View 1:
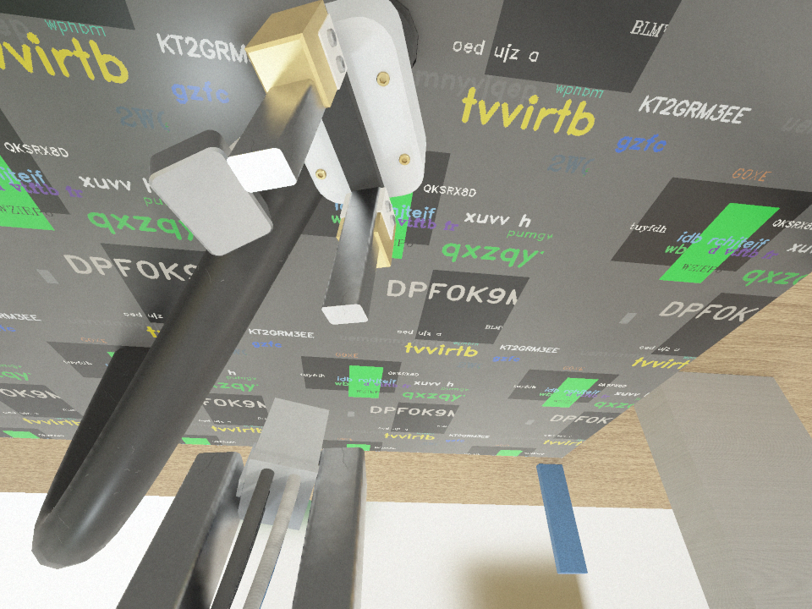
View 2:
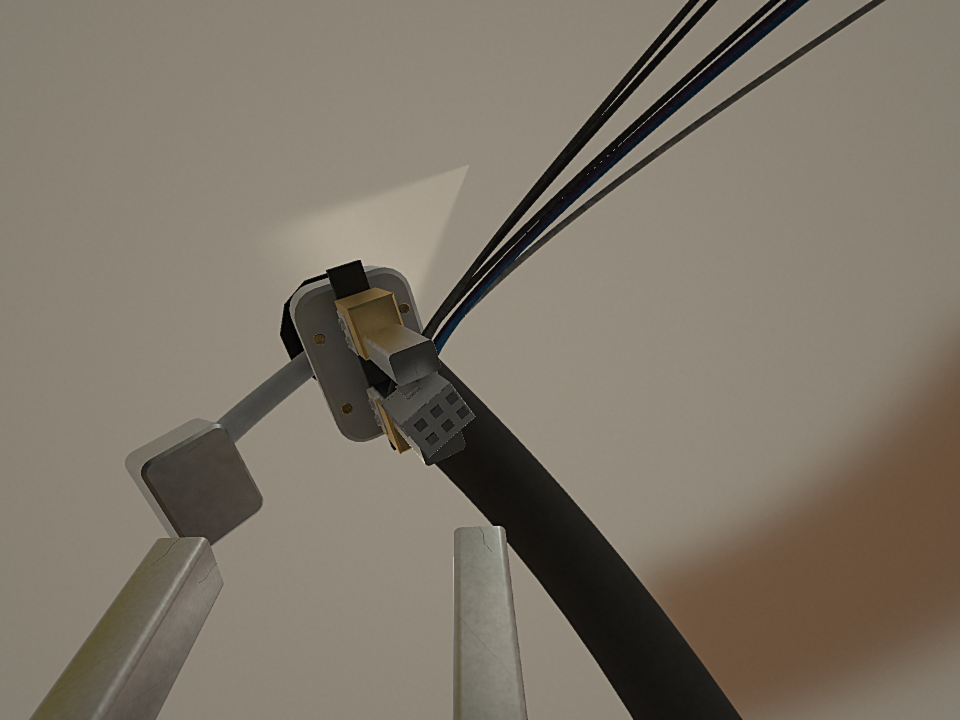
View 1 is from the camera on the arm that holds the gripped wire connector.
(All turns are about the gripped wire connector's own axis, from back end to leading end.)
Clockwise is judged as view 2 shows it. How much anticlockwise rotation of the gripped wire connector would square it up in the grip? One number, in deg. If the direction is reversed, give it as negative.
-19
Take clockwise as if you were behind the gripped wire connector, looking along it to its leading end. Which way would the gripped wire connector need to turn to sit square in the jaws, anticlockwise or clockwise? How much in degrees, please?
Anticlockwise, 19°
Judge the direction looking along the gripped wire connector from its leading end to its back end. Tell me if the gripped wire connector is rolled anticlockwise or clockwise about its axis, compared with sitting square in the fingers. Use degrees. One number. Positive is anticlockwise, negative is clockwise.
19
